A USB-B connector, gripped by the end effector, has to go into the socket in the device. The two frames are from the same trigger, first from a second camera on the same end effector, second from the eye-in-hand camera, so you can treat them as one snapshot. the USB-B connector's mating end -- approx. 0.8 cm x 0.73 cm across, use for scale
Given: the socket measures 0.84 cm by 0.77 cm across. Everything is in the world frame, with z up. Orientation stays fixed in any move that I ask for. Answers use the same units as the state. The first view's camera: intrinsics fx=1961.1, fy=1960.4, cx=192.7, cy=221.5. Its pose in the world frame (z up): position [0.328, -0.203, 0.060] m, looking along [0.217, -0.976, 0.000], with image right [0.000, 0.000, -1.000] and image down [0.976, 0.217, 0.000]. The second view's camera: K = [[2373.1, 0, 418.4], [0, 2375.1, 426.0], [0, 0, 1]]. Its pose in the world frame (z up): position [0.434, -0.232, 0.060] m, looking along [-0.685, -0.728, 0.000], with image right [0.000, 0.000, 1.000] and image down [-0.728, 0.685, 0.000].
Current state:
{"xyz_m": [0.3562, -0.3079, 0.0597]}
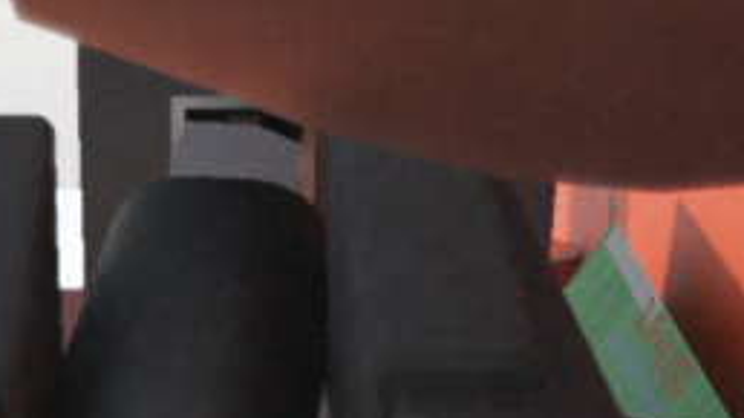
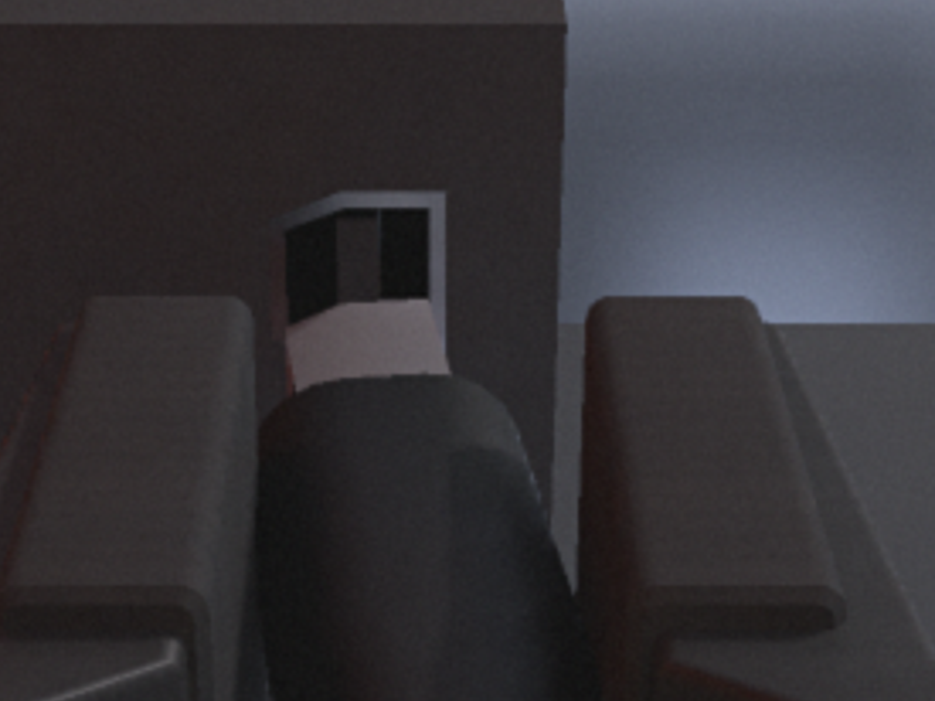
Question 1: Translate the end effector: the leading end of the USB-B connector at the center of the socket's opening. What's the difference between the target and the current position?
[0.0004, -0.0069, -0.0001]
